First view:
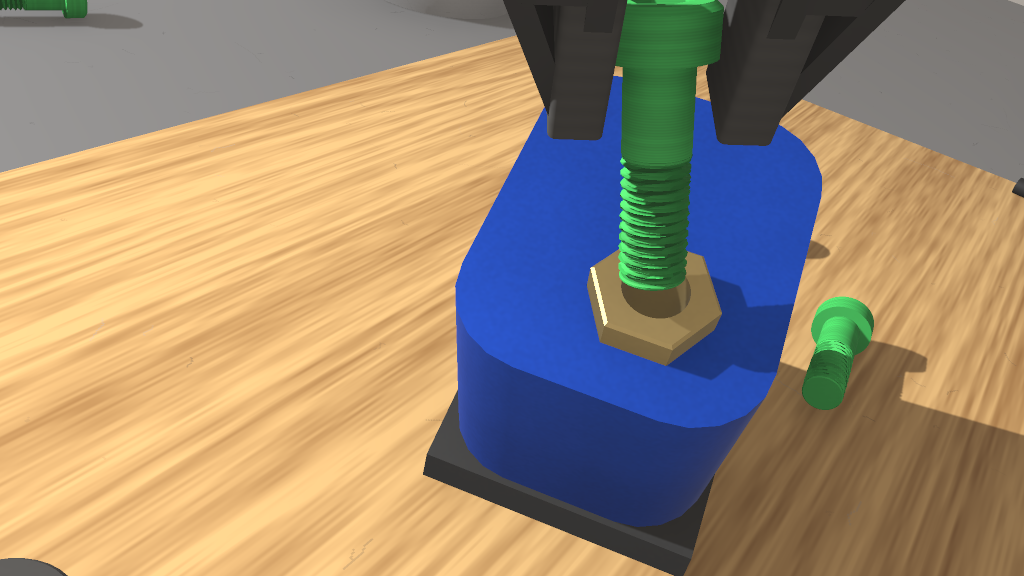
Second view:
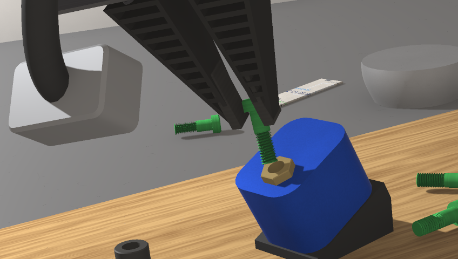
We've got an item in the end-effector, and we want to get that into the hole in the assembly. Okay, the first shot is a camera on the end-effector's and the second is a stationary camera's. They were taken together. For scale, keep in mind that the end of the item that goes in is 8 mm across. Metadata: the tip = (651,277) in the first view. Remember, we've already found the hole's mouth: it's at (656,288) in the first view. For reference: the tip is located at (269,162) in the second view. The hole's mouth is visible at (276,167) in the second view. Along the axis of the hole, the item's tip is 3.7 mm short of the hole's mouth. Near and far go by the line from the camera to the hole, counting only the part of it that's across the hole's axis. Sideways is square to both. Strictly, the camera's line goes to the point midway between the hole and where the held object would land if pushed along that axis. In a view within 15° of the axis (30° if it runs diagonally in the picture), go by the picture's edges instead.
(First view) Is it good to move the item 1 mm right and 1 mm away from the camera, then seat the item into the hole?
No. Tilt the item's rear end 14° right and 28° towards the camera, pivoting on its tip. Then make that move, and guide it straight in.
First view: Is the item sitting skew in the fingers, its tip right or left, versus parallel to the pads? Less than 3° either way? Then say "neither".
right
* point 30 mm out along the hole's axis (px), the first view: (715,112)
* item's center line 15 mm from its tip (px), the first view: (656,153)
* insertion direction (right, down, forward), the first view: [-0.04, 0.54, 0.84]
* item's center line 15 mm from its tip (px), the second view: (262,131)
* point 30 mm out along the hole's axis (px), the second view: (249,118)
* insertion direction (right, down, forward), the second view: [0.42, 0.75, 0.51]
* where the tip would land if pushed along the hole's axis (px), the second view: (273,168)
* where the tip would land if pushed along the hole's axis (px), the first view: (646,294)
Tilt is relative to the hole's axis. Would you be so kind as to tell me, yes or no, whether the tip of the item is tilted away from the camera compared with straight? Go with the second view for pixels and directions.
No
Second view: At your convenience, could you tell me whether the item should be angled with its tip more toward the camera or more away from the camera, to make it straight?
Away
